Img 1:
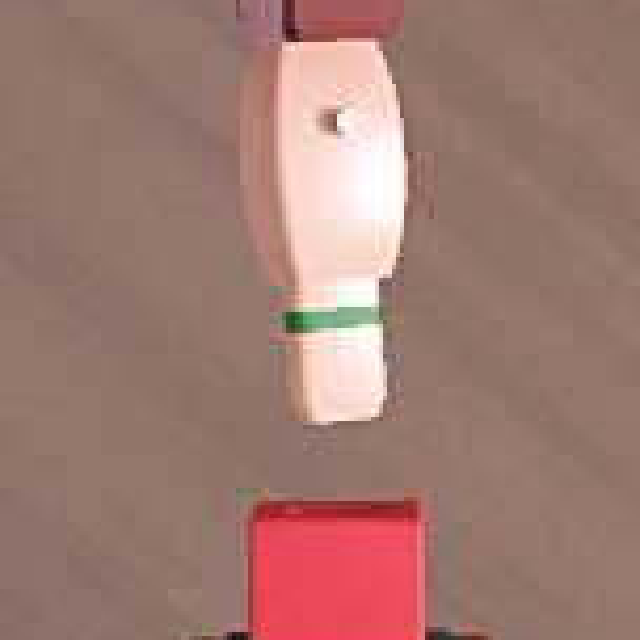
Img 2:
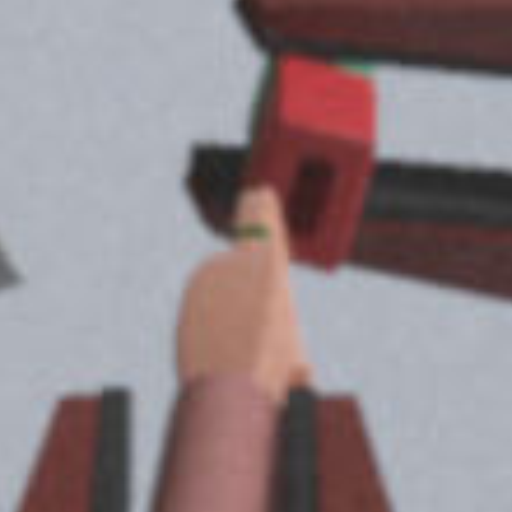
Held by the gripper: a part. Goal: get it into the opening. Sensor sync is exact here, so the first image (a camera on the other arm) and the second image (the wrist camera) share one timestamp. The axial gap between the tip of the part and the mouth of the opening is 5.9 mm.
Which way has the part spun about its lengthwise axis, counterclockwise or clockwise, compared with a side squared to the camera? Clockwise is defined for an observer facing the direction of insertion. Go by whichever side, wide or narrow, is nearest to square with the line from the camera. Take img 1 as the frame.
counterclockwise
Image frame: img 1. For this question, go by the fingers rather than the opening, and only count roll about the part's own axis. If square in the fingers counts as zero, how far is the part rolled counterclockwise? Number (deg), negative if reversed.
11
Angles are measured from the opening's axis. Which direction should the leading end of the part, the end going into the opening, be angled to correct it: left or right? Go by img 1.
left
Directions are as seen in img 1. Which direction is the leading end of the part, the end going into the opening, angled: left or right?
right
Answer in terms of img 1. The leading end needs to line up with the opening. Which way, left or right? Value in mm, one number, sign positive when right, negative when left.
-0.3
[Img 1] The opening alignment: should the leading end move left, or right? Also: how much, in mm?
0.3 mm left
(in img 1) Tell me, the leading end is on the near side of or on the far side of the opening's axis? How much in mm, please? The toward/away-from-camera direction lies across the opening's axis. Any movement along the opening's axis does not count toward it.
3.3 mm to the far side
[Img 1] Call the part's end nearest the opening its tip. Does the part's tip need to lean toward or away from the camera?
It needs to lean away from the camera.
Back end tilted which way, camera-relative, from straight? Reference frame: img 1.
Away from the camera.
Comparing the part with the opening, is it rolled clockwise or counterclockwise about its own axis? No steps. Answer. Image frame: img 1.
counterclockwise
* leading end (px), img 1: (340, 419)
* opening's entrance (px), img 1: (336, 510)
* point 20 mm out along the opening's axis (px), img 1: (333, 225)
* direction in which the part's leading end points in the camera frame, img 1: [0.07, 0.99, -0.08]
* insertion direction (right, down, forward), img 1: [0.01, 1.00, -0.03]
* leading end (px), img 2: (265, 221)
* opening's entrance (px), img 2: (308, 197)
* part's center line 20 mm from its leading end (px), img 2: (240, 375)
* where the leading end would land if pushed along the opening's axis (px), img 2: (267, 184)
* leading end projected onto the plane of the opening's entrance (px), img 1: (341, 501)
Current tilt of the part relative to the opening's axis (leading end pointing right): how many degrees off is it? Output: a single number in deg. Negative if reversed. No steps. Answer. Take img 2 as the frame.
4
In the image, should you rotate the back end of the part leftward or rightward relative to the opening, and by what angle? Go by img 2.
Rightward, 4°
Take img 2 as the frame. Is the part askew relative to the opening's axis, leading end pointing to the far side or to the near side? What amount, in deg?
3 degrees to the near side
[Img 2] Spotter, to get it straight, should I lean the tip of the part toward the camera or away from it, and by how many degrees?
Away from the camera, 3°
